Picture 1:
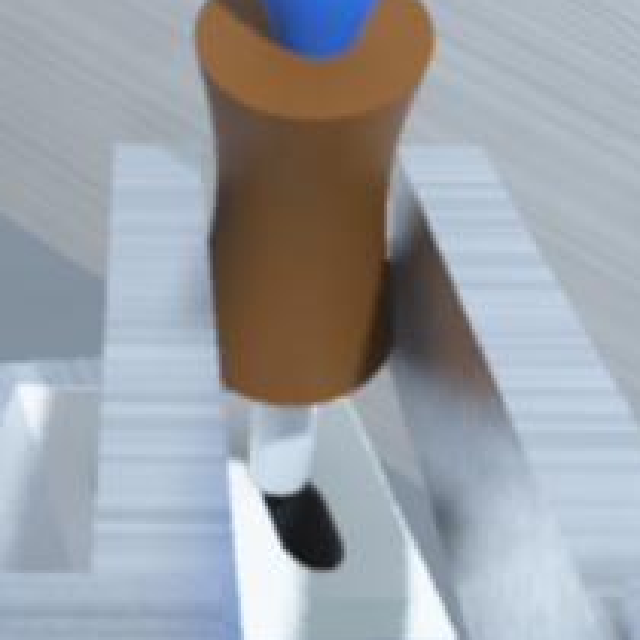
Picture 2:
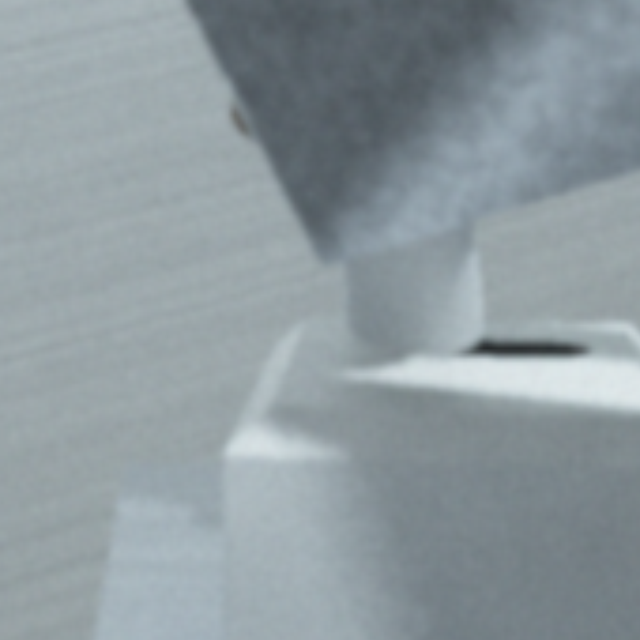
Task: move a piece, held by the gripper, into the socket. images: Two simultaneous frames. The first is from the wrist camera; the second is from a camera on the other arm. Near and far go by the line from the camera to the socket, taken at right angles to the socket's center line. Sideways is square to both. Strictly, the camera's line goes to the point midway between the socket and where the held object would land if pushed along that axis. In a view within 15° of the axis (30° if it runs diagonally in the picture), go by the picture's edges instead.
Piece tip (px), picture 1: (281, 456)
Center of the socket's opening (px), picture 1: (302, 520)
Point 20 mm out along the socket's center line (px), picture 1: (403, 363)
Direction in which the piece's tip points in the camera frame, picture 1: [0.00, 0.76, 0.65]
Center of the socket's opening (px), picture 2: (509, 349)
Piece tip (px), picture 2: (415, 331)
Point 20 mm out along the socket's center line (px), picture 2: (520, 41)
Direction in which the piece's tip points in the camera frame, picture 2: [0.13, 0.80, 0.58]
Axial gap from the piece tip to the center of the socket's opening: 1 mm
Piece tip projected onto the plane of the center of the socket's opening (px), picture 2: (414, 348)
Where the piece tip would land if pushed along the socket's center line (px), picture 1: (276, 464)

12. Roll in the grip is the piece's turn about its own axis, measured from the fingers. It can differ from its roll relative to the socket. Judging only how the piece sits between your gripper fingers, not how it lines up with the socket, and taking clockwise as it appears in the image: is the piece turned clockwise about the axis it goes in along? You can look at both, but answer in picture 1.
Yes

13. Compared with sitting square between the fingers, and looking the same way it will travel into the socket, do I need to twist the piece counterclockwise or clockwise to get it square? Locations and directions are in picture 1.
counterclockwise

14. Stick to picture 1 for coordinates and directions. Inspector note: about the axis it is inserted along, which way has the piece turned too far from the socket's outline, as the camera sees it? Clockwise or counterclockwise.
clockwise

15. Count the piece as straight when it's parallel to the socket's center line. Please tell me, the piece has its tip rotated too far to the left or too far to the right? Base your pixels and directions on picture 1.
Too far to the right.

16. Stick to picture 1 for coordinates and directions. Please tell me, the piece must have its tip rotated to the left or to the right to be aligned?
To the left.

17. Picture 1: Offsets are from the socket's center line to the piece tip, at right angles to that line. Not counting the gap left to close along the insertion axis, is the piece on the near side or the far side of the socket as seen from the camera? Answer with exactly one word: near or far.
far

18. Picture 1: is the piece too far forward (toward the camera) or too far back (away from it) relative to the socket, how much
too far back, 4 mm

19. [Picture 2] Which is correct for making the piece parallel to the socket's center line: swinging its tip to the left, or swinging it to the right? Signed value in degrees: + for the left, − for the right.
+6

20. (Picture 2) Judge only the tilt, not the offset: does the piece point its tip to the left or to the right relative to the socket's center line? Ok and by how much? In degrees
6° right
